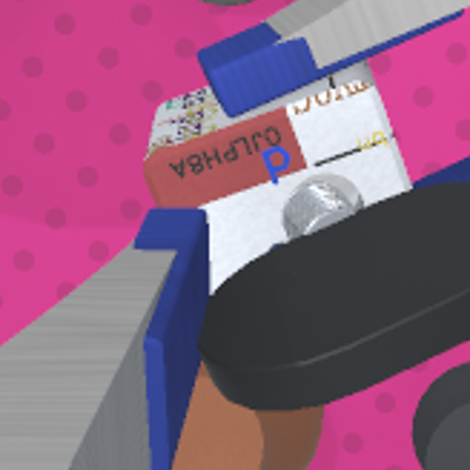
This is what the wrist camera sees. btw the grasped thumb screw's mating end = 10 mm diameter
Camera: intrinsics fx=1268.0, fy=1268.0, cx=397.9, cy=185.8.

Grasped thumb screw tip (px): [314, 213]
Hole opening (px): [325, 209]
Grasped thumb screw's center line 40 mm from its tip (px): [408, 337]
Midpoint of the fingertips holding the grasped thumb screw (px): [369, 268]
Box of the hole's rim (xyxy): [287, 173, 363, 244]
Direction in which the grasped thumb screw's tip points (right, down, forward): [-0.32, -0.33, 0.89]
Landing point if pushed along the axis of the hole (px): [313, 209]
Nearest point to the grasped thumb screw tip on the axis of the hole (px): [326, 213]
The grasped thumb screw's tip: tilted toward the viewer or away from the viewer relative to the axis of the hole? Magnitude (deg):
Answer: Toward, 2 degrees
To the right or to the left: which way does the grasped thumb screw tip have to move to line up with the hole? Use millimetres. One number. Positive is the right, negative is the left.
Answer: 1.7
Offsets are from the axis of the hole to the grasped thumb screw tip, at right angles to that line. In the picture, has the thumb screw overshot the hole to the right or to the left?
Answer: It has overshot to the left.
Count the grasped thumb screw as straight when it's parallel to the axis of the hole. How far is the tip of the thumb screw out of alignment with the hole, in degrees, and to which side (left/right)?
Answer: 12 degrees, left
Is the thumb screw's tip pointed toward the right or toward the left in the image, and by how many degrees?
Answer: Toward the left, 12°
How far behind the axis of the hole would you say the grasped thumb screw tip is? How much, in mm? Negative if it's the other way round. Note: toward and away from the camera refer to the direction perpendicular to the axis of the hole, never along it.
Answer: -0.2
